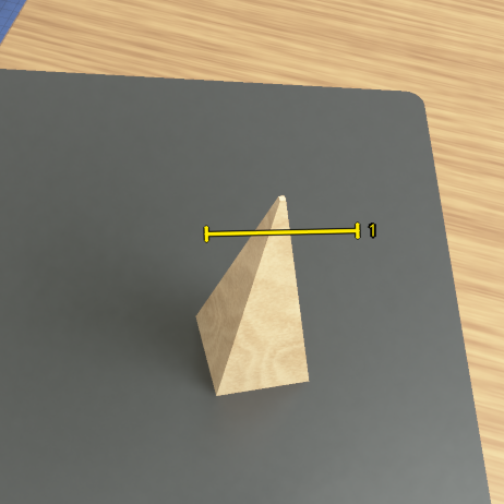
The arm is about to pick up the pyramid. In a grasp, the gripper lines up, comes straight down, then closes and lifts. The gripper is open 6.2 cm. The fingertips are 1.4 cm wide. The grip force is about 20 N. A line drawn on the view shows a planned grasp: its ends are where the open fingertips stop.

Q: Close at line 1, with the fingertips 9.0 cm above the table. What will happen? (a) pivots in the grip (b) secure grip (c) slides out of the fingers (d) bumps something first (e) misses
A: b
